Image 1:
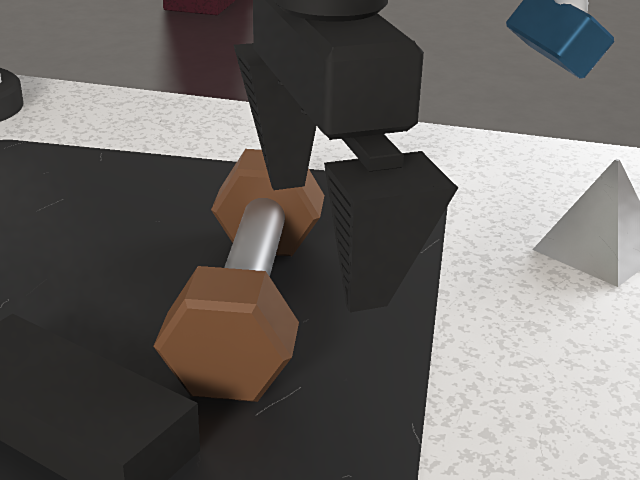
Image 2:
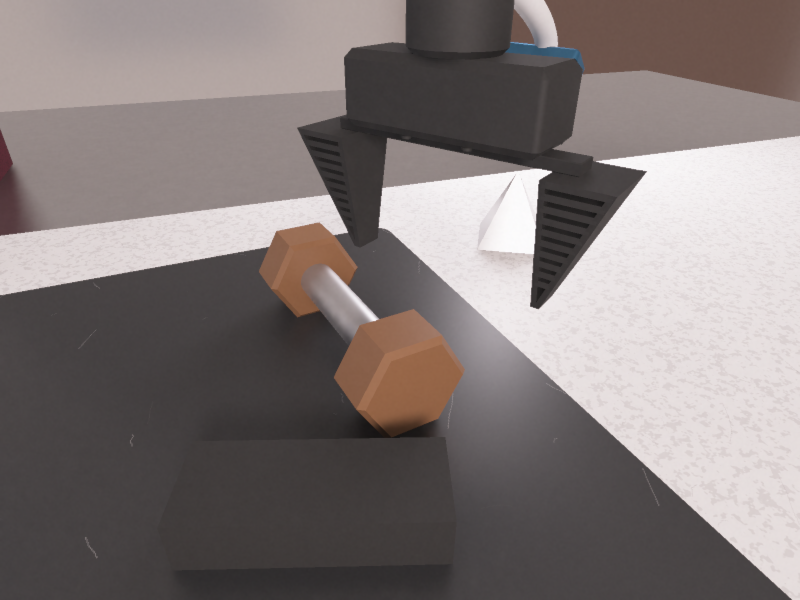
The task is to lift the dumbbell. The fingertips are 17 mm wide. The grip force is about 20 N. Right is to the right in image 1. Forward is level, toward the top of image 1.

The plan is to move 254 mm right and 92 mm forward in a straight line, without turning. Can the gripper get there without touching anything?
Yes
